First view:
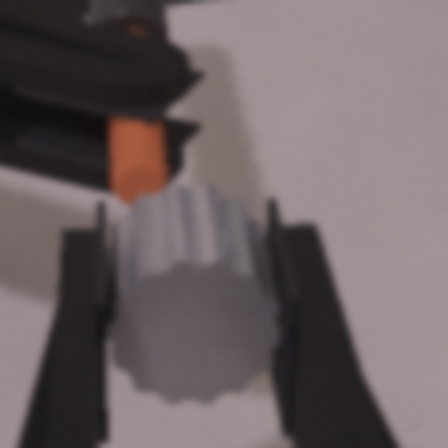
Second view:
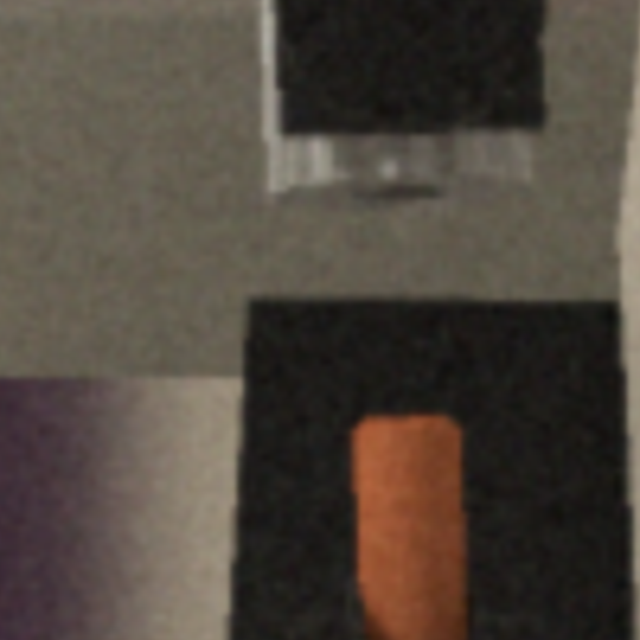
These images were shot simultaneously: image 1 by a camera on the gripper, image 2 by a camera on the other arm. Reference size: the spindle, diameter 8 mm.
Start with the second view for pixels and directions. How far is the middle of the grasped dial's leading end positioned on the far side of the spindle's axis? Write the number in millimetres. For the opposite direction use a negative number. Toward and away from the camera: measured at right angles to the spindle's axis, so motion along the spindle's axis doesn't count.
6
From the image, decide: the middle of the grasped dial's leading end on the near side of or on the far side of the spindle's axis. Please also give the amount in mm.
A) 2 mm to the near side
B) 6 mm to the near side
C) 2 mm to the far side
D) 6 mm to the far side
D
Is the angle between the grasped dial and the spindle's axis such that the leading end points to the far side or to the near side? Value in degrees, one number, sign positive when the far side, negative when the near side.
0
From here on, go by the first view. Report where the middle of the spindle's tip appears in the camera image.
(139, 185)
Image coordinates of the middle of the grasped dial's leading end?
(185, 253)
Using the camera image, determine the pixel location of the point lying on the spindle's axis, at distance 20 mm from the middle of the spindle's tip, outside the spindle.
(144, 257)
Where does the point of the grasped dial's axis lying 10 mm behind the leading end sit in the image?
(190, 294)
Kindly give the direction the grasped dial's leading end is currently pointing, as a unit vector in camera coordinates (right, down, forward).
[0.00, -0.40, 0.92]
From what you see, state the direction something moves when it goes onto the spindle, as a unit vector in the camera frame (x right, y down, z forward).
[0.00, -0.40, 0.92]
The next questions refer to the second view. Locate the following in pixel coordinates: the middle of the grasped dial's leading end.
(398, 194)
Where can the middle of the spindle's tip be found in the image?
(406, 419)
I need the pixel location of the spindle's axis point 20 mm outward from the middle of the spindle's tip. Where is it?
(395, 160)
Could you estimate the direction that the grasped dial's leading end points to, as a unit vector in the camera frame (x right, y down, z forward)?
[0.04, 1.00, -0.06]
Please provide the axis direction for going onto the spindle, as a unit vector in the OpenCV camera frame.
[0.04, 1.00, -0.06]
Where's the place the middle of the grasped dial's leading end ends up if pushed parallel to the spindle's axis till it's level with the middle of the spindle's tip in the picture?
(408, 422)
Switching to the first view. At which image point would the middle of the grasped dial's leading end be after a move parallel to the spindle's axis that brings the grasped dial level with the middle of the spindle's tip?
(178, 189)
